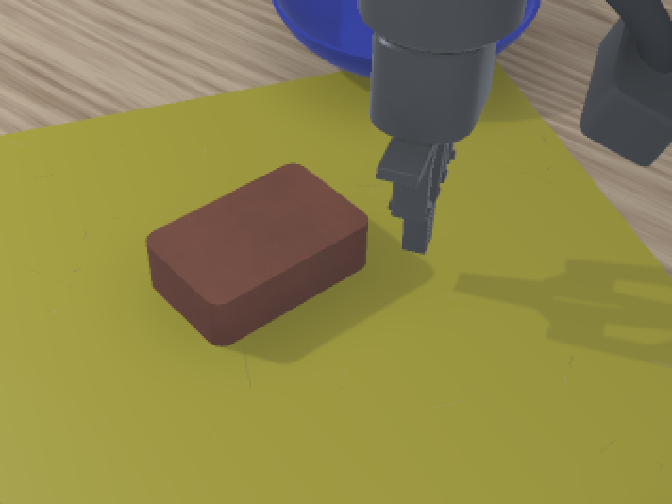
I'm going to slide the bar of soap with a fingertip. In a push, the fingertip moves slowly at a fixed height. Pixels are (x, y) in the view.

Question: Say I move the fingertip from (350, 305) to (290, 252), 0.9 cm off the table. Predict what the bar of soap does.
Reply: It slides, and turns counterclockwise by about 25° (seen from above).
